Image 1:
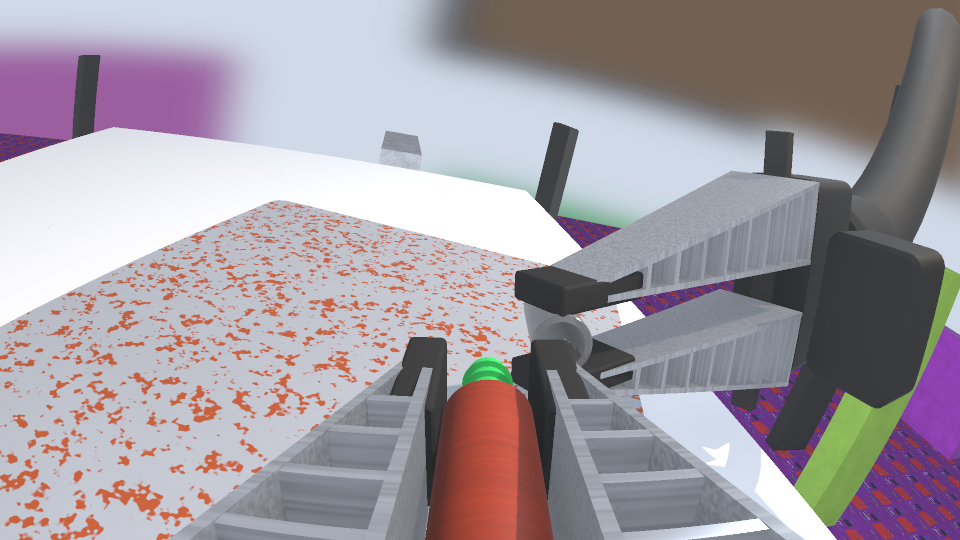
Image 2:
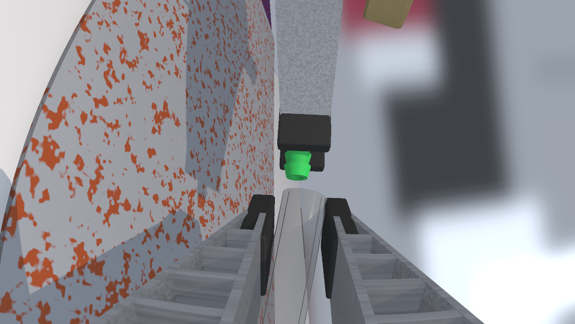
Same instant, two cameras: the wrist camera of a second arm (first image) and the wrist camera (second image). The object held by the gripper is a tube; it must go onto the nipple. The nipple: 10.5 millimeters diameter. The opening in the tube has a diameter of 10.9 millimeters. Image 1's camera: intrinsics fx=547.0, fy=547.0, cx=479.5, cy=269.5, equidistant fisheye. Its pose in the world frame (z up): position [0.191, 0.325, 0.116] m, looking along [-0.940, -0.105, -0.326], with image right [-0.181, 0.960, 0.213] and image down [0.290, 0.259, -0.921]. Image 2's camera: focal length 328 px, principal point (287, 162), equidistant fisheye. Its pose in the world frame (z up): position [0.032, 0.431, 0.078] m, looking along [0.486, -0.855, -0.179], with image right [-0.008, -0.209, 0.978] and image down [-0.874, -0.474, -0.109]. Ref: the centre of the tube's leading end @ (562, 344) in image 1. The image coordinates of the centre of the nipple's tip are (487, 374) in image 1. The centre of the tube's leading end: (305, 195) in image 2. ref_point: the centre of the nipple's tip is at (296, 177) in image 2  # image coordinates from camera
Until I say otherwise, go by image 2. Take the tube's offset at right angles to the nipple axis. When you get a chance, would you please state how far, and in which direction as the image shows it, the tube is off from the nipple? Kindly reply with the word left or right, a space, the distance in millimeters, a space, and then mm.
right 3 mm
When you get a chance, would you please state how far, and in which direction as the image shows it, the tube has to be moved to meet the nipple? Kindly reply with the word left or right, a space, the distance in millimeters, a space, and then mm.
left 3 mm
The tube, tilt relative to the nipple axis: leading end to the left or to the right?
right
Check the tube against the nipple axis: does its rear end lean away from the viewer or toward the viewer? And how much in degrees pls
2° toward
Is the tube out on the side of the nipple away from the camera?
No
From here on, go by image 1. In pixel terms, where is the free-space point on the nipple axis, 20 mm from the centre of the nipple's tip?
(487, 340)
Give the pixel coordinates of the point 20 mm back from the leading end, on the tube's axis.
(554, 327)
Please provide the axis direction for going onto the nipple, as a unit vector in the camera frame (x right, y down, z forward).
[-0.01, 0.24, -0.97]
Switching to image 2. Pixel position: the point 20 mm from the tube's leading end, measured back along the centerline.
(293, 256)
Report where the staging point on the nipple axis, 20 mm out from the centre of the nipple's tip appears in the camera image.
(294, 229)
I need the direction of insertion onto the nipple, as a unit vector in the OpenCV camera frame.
[0.05, -0.94, 0.33]
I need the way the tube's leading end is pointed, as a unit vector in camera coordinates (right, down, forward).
[0.19, -0.92, 0.36]
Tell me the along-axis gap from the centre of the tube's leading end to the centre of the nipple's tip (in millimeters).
11
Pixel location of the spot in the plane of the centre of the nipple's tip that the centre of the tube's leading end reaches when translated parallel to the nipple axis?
(306, 163)
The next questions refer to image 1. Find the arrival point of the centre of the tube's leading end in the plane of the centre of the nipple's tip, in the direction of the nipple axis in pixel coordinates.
(568, 363)
